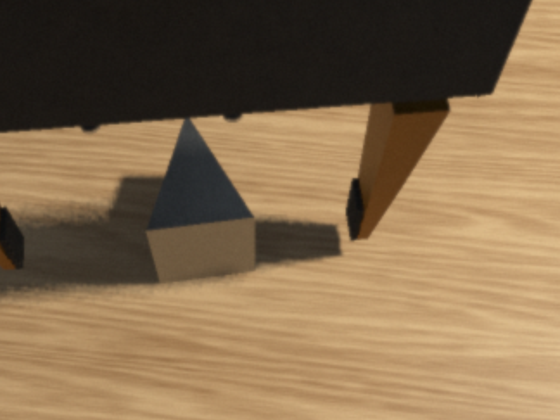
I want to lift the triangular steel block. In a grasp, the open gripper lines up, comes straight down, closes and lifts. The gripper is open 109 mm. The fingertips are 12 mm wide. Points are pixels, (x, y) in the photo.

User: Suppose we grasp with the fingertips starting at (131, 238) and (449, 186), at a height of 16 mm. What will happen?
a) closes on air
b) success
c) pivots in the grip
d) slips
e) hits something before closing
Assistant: b
